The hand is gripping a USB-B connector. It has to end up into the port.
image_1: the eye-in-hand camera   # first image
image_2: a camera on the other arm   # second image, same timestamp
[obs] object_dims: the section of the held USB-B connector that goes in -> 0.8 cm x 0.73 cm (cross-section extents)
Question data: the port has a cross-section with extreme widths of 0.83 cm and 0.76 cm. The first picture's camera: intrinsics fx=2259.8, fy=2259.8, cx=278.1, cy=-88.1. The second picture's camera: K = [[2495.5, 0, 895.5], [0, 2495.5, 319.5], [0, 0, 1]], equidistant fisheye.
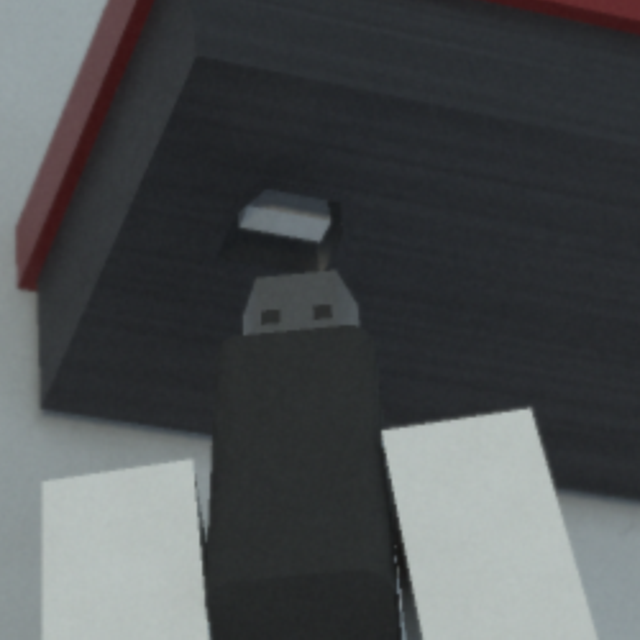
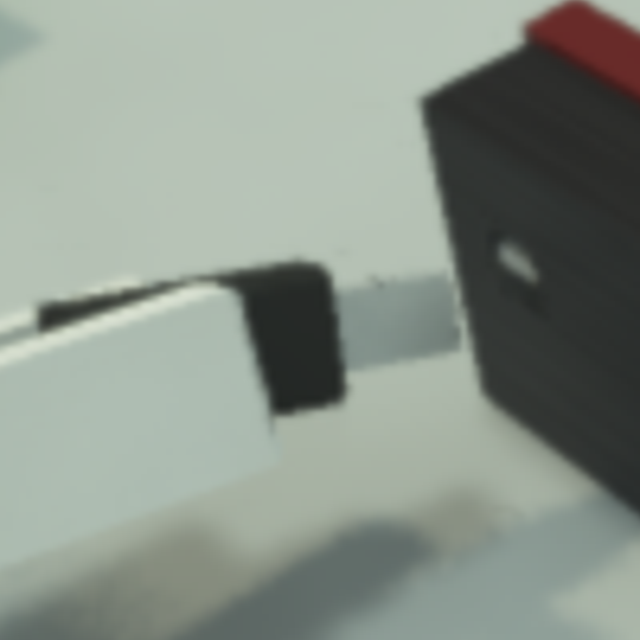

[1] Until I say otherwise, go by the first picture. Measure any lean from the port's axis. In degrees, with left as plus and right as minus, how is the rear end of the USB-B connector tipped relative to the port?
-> +3.9°
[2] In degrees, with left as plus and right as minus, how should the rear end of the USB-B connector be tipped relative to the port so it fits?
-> -3.9°
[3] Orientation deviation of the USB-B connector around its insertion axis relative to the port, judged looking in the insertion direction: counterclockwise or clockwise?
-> counterclockwise
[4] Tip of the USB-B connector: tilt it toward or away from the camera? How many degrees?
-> Toward, 17.9°
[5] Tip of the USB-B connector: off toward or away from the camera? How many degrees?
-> Away, 17.9°
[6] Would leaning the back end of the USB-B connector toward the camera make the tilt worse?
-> Yes
